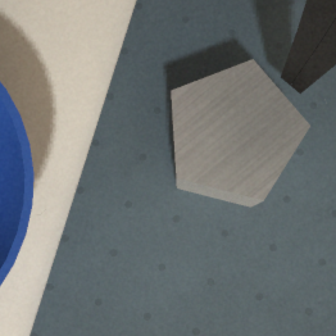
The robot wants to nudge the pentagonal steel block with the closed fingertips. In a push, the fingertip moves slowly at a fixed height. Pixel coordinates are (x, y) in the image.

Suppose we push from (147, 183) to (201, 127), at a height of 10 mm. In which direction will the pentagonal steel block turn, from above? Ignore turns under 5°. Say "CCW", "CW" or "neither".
CW
